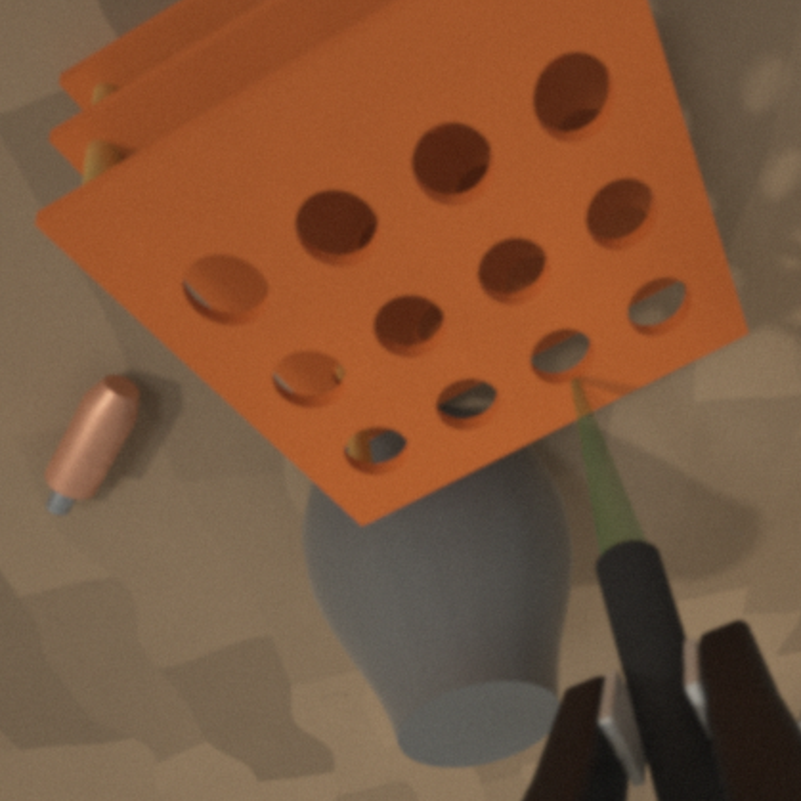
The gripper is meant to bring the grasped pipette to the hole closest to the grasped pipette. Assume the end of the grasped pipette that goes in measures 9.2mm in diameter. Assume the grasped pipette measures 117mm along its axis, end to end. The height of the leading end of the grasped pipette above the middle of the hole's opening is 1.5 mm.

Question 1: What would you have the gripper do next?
Swing the grasped pipette's rear end 3 degrees right, pivoting on its leading end. Move the grasped pipette 0.57 cm closer to the camera. Then guide it straight in.

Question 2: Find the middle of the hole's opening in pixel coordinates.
(562,357)

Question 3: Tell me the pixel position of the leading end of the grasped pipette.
(575,381)

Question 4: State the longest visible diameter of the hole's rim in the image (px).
65 px

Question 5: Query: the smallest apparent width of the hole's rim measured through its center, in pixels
53 px

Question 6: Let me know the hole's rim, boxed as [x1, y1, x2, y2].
[530, 329, 594, 383]

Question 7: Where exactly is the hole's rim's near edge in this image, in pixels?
(552,331)

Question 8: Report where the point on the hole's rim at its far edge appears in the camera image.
(571,381)

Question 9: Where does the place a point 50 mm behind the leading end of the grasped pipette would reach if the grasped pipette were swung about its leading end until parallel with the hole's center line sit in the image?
(643,561)

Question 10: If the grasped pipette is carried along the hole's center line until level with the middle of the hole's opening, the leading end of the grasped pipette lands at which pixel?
(573,376)
